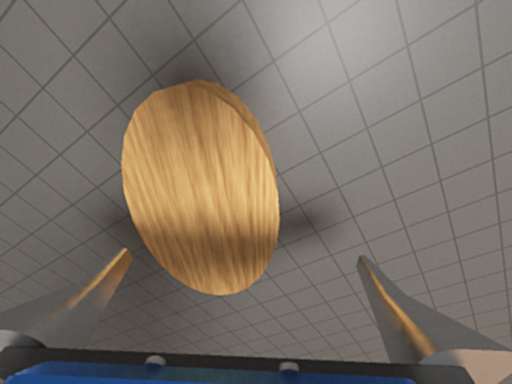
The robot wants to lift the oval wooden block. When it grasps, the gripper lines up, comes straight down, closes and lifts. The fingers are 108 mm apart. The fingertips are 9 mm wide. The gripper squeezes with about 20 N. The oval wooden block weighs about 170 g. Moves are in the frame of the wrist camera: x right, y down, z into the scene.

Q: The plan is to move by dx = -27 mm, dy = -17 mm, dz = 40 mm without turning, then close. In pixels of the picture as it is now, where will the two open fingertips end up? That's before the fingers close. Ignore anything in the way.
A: (124, 212) and (287, 215)

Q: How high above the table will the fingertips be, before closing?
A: 16 mm

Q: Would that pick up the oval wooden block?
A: Yes.

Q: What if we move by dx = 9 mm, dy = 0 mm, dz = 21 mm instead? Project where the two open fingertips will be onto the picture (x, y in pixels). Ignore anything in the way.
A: (165, 244) and (355, 249)

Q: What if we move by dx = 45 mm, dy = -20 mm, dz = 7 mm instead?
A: (225, 211) and (442, 215)

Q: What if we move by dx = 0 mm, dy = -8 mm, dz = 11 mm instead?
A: (141, 234) and (347, 239)

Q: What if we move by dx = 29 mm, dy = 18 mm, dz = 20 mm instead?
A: (200, 276) and (393, 282)
